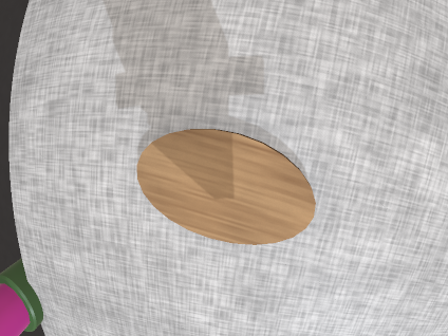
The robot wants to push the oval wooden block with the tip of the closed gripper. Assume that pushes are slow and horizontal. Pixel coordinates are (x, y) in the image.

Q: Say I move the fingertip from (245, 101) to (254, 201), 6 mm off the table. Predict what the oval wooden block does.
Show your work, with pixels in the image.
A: In the image, it goes mostly down.
The center of mass is at (224, 186).
The push's line passes right of the center of mass.
Pushing down, right of the center of mass, turns it clockwise.
Answer: It slides, and turns clockwise by about 35° (seen from above).
